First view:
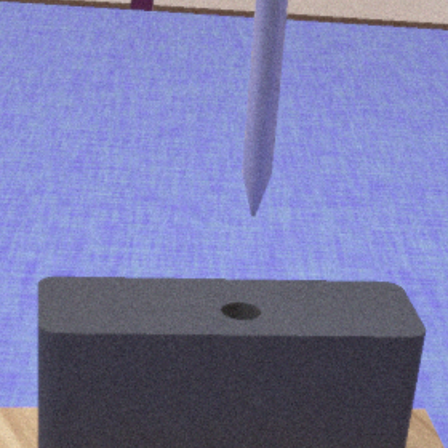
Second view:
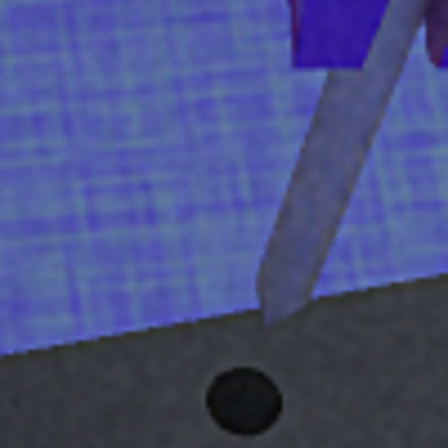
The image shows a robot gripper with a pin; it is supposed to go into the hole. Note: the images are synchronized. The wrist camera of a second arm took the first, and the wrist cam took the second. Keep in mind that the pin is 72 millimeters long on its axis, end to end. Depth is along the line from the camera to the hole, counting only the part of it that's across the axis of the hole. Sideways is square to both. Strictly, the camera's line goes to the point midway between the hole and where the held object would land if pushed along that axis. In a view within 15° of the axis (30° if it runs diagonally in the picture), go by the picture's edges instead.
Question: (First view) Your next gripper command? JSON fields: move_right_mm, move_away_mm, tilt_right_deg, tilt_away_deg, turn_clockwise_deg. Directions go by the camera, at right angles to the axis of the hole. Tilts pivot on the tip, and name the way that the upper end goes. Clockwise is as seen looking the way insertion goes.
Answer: {"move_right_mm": -0.5, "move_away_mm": -0.5, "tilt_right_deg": 0, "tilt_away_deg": 0, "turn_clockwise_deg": 0}
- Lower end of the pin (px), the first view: (253, 215)
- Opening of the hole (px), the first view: (241, 311)
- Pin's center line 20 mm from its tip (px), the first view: (264, 89)
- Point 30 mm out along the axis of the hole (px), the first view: (257, 133)
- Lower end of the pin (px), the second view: (269, 323)
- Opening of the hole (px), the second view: (244, 401)
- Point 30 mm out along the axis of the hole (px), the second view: (303, 241)
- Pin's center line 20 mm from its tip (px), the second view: (313, 207)
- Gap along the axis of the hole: 17 mm
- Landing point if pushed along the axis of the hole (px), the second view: (238, 406)
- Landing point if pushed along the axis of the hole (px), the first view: (244, 310)
